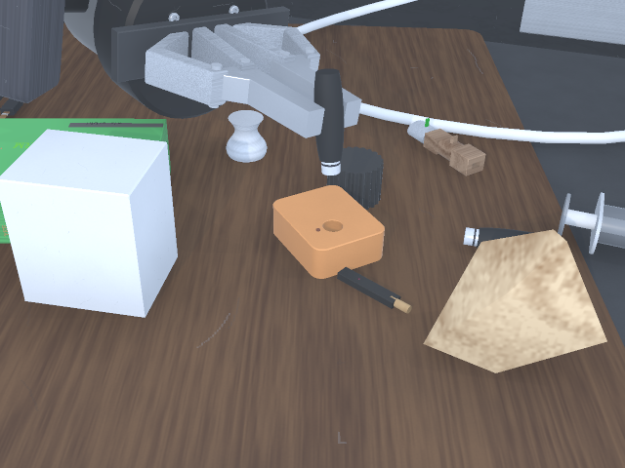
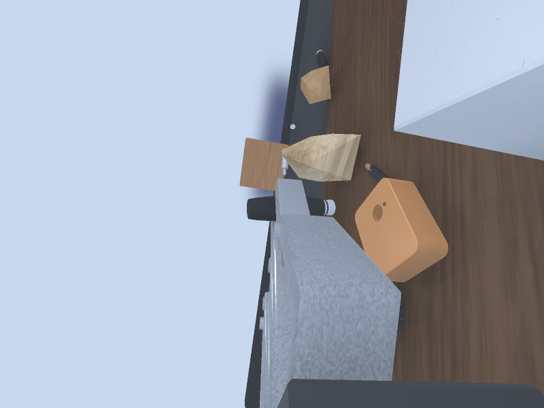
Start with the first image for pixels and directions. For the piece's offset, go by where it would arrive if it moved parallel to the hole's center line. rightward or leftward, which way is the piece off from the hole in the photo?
leftward
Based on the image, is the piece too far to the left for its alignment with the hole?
Yes
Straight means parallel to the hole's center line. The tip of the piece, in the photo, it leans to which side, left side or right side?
right
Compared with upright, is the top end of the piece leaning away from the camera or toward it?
away
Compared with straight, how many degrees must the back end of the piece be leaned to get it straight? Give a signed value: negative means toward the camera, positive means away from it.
-8°
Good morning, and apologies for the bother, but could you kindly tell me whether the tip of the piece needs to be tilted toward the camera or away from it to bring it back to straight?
Away
